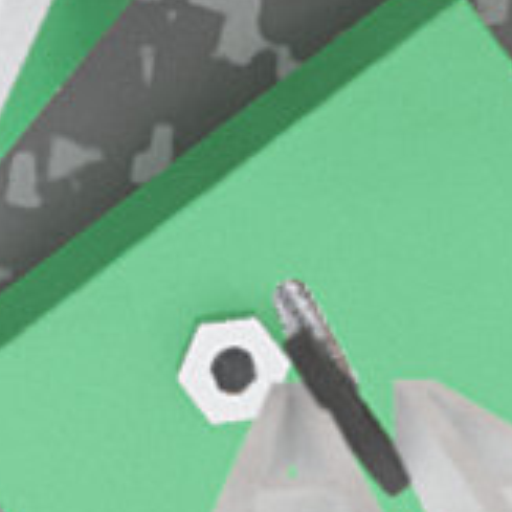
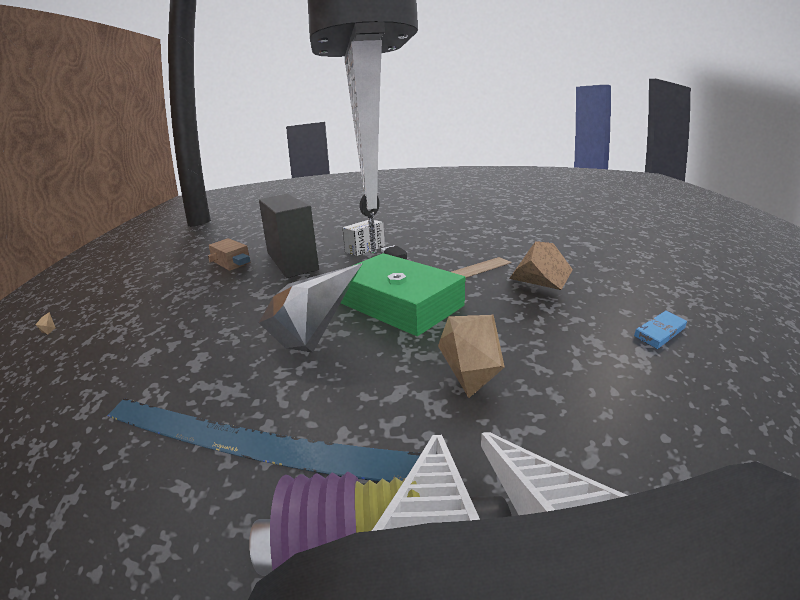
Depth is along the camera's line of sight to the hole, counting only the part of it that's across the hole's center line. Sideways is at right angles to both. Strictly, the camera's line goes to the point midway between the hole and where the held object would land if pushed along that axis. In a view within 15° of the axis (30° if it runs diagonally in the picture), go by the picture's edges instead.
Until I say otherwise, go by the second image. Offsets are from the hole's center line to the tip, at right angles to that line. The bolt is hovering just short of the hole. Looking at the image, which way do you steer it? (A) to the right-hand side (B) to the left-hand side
A
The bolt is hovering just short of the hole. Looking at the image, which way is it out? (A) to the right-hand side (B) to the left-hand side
B
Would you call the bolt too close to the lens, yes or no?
No
